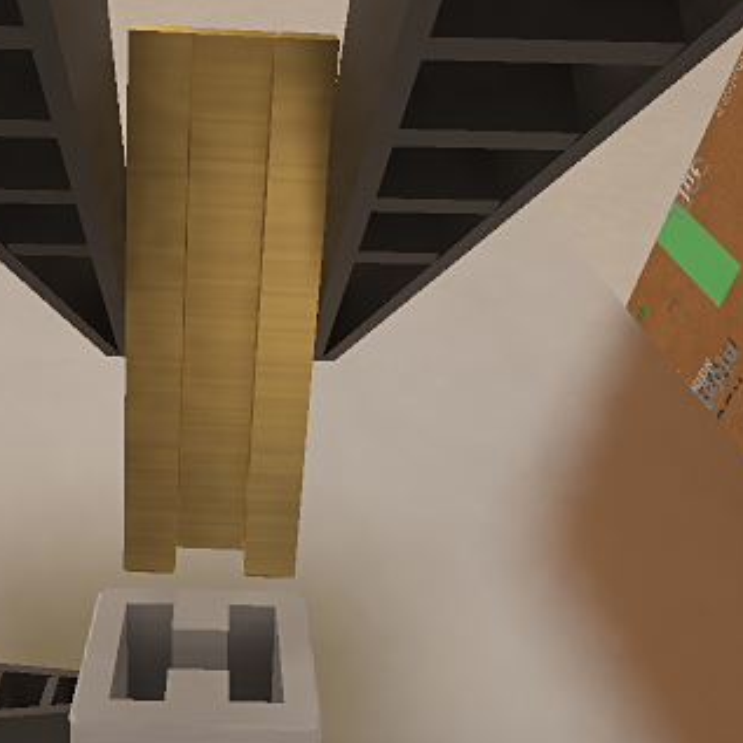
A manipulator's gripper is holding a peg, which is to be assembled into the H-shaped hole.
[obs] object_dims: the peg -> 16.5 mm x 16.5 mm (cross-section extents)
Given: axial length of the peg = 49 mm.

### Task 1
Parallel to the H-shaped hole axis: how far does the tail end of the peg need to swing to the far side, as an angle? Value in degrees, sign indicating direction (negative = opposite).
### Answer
1
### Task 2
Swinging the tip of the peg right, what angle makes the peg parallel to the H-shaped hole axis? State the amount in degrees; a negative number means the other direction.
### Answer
1
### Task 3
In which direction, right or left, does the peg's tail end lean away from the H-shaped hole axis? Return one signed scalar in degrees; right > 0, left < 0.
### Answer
1
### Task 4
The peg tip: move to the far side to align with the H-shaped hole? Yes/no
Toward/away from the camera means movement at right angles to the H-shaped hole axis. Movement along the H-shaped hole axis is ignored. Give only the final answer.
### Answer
No
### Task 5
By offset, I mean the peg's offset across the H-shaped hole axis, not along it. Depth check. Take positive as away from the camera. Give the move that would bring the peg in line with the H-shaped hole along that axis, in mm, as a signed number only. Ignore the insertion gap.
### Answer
-3.9
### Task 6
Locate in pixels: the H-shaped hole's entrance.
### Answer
[199, 648]
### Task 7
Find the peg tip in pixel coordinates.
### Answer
[210, 535]
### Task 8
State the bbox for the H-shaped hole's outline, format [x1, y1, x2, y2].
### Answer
[109, 603, 283, 702]
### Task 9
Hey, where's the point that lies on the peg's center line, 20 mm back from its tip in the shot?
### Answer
[218, 354]
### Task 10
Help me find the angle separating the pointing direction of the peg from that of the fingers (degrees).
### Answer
46
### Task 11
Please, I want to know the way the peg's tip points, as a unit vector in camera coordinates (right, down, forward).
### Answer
[-0.05, 0.93, 0.36]
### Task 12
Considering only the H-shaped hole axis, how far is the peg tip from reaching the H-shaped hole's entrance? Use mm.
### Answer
11.4 mm
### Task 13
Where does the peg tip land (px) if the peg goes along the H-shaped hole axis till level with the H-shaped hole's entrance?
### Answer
[208, 627]
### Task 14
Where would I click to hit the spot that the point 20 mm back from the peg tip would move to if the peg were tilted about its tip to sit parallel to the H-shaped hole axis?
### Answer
[213, 353]
